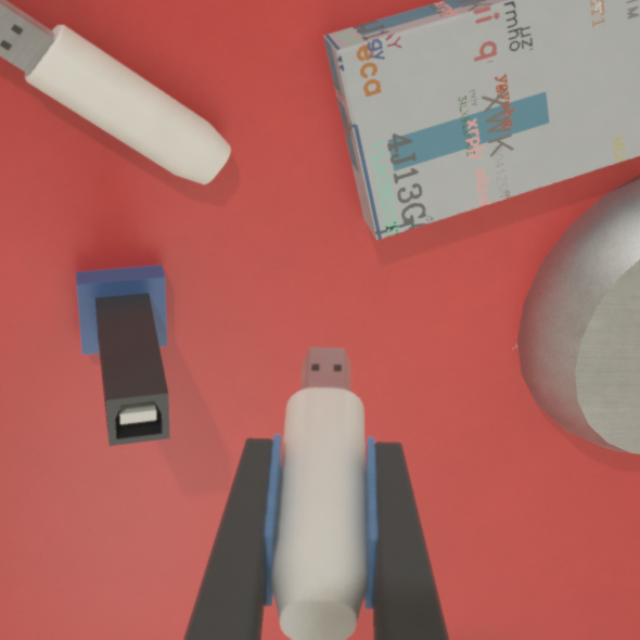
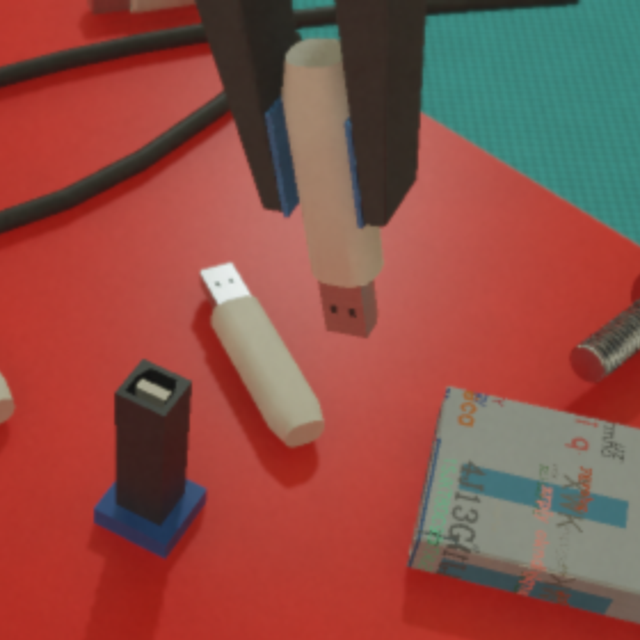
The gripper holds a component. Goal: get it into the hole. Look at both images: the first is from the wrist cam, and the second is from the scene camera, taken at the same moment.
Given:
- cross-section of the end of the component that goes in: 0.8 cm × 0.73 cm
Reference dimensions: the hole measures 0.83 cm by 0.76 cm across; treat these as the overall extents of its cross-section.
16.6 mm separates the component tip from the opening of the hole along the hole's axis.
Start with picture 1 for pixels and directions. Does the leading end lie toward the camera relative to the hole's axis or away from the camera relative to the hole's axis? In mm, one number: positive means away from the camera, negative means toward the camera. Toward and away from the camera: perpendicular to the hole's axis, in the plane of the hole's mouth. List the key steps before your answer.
Picture 1: leading end at (326, 364), hole at (138, 419)
Picture 2: leading end at (355, 322), hole at (153, 386)
Let g be the gap along the axis, d the offset away from picture 1's camera, and s the offset to the right in picture 1
s ≈ 33.6 mm
In picture 1 it looks -3.4 mm out along the axis: 0.61 g + 0.78 d - 0.11 s = -3.4
In picture 2 it looks 12.4 mm out along the axis: 0.66 g - 0.72 d - 0.22 s = 12.4
Solving: g = 16.4 mm, d = -12.5 mm
=> -12.5
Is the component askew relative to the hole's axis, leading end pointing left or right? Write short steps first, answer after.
Leading end at (326, 364)
50 mm back along its center line: (318, 608)
If it were straight, that would be at (424, 590)
The difference has a component of 106.6 px left
At about 8.02 px/mm, that's 106.6 / 8.02 = 13.3 mm
Its back end leans asin(13.3 / 50) = 15° that way, so its leading end points right
=> Right
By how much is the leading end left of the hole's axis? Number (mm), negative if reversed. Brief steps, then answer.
Leading end at (326, 364), hole at (138, 419)
Gap along the axis ≈ 16.6 mm
Pushed straight in, it lands at (304, 312)
Its miss has a component of 188.2 px right
Scale that way ≈ 5.6 px/mm
Offset = 188.2 / 5.6 = 33.6 mm
=> -33.6
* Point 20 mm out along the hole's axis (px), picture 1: (149, 494)
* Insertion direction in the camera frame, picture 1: [-0.26, -0.45, 0.85]
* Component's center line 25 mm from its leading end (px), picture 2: (338, 205)
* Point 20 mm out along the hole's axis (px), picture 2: (155, 310)
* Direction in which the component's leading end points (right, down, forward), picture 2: [0.23, 0.63, 0.75]
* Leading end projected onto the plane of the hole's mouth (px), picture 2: (341, 384)
